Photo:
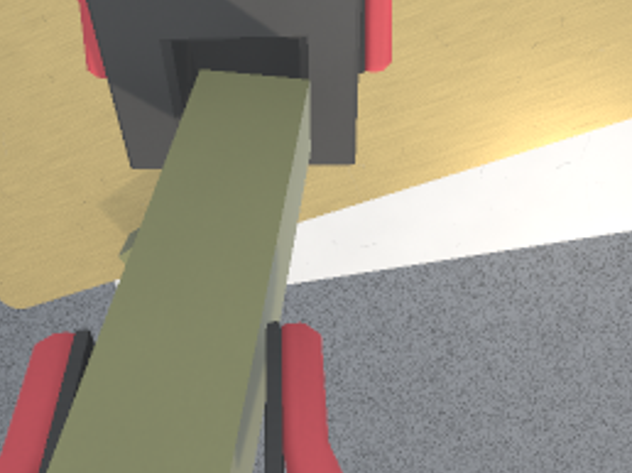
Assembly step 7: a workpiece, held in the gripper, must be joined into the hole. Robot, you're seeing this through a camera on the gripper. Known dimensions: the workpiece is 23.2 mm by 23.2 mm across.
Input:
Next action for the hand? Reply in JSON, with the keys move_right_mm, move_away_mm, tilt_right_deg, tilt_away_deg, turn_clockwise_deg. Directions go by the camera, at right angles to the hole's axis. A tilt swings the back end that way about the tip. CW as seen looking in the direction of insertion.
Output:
{"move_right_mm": -4.4, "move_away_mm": -1.8, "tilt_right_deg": 8, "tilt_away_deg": -7, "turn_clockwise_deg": -1}
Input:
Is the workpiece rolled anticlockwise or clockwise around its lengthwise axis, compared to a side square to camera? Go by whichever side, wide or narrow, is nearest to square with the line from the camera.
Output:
Anticlockwise
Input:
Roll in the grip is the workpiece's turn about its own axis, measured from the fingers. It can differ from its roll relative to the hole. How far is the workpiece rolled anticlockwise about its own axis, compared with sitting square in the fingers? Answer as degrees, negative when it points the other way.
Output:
+1
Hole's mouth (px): [239, 94]
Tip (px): [258, 111]
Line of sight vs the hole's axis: 41 degrees
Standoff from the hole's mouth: 3 mm
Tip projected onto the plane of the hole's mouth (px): [258, 102]
